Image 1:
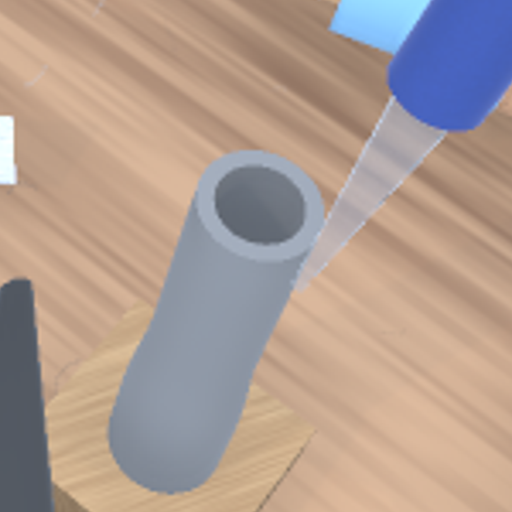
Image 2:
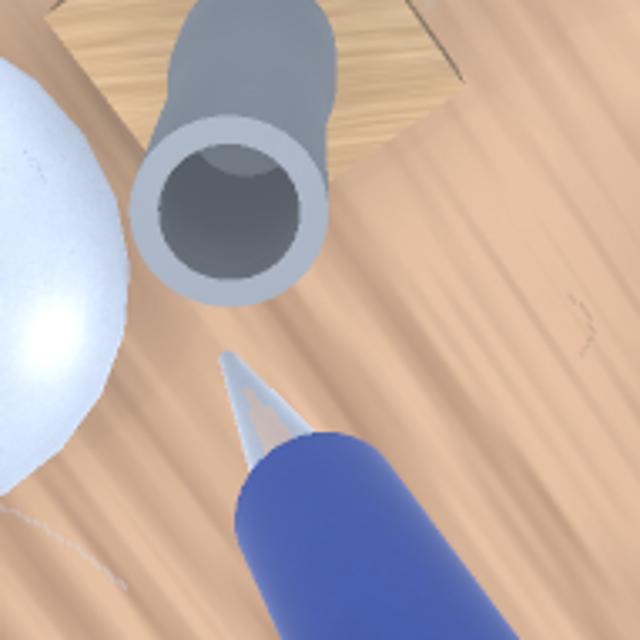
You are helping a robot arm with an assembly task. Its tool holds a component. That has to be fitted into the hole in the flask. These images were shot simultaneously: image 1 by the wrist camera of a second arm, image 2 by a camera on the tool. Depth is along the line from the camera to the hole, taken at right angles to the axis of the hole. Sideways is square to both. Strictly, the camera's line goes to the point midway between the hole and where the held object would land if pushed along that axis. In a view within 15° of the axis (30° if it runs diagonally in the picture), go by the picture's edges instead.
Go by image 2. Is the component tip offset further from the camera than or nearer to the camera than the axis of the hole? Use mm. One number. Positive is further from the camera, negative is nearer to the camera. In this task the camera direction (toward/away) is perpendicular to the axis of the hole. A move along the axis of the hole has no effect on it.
15.5
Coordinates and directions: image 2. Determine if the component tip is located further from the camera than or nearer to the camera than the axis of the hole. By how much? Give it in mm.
15.5 mm further
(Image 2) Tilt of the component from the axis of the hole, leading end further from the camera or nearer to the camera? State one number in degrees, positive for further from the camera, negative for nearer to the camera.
5
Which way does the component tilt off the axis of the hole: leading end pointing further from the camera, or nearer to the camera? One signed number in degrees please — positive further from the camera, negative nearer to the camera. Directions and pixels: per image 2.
5
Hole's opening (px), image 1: (259, 204)
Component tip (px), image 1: (296, 287)
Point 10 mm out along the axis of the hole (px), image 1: (273, 171)
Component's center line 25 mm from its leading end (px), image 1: (364, 191)
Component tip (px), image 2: (228, 358)
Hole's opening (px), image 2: (229, 212)
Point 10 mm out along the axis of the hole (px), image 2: (224, 238)
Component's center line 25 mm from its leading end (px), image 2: (269, 429)
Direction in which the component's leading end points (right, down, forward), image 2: [-0.27, -0.17, 0.95]
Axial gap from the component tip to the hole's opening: 1.1 mm
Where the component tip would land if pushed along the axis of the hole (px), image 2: (228, 355)
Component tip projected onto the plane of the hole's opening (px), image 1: (295, 290)
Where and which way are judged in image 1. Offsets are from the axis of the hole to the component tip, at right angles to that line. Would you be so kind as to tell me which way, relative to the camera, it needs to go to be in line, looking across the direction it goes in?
Away from the camera
